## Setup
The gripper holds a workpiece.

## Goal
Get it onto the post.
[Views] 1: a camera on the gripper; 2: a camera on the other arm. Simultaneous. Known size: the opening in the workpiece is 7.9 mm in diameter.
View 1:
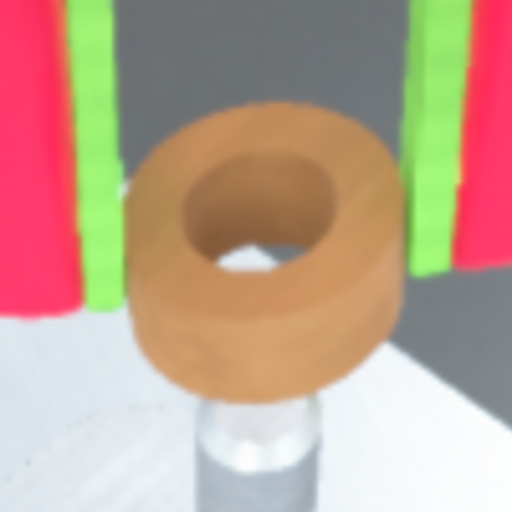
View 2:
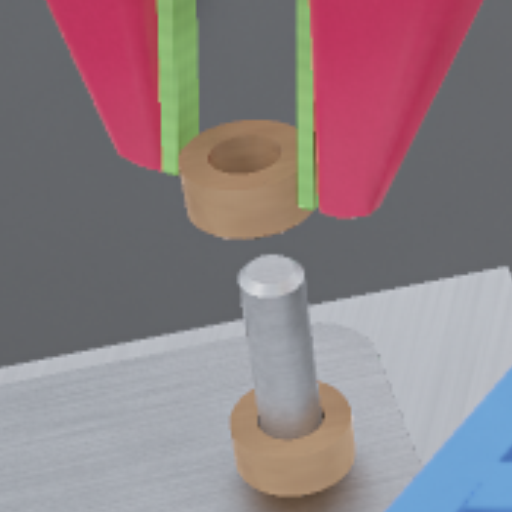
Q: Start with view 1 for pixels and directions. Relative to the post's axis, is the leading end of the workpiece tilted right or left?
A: Right
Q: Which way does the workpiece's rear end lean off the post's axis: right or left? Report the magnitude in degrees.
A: Left, 4°
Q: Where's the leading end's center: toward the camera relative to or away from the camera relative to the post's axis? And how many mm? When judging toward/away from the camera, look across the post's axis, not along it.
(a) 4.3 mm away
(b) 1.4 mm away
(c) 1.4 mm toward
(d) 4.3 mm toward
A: c
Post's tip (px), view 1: (259, 406)
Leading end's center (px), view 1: (264, 301)
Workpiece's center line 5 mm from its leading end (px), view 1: (260, 230)
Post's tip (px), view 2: (270, 269)
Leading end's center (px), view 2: (253, 204)
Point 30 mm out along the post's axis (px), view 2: (239, 45)
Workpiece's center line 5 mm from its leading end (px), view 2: (246, 165)
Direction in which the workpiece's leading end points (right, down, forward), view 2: [0.01, 0.77, 0.64]
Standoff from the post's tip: 10.1 mm
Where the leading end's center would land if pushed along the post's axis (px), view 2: (263, 276)
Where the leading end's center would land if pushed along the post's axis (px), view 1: (259, 425)
